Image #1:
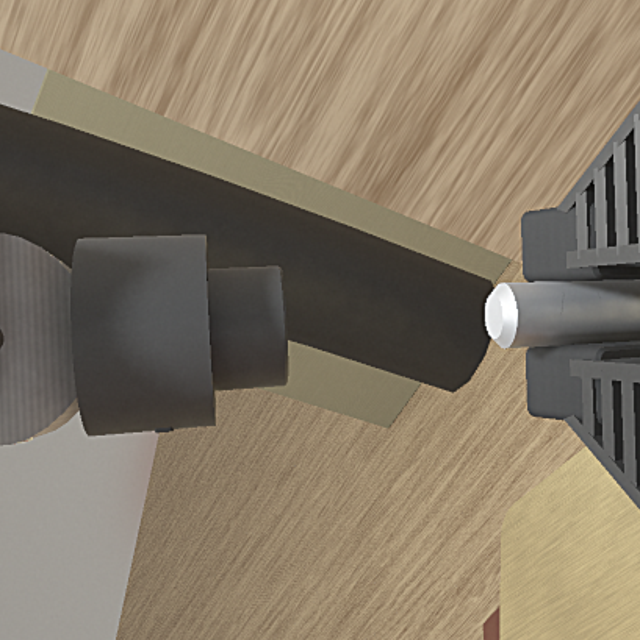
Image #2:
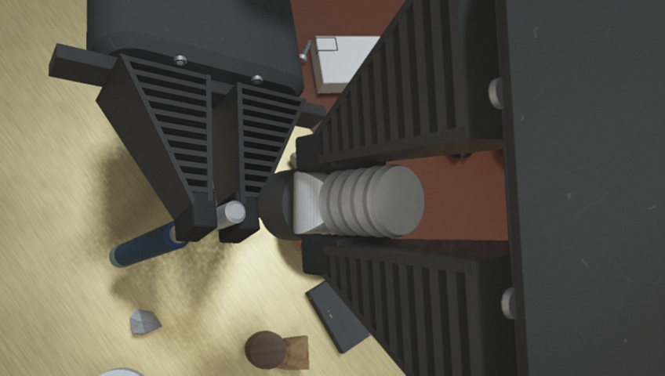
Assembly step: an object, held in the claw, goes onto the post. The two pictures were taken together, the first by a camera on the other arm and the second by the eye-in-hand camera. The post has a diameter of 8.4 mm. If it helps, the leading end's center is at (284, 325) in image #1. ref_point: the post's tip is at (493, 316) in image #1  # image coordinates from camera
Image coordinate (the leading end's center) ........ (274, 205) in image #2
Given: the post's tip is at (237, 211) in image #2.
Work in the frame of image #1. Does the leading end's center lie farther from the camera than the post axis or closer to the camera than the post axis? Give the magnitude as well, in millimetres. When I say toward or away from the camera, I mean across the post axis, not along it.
2.9 mm farther
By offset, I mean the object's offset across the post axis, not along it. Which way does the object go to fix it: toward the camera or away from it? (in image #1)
Toward the camera, 2.9 mm.
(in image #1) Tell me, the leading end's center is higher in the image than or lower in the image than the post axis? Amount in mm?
0.1 mm lower
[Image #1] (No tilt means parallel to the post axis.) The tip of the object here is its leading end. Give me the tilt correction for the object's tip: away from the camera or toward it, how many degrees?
Away from the camera, 10°
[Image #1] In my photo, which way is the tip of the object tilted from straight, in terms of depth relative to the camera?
Toward the camera
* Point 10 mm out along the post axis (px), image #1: (418, 319)
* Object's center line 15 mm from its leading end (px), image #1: (147, 333)
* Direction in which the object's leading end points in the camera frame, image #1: [0.95, -0.05, 0.30]
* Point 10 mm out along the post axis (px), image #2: (250, 206)
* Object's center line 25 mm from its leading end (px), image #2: (321, 203)
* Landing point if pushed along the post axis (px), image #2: (237, 219)
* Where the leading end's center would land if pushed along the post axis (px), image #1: (485, 317)
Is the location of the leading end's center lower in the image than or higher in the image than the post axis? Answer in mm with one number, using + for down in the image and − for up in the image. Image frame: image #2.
2.7
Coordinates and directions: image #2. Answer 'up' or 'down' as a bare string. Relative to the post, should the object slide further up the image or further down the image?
up
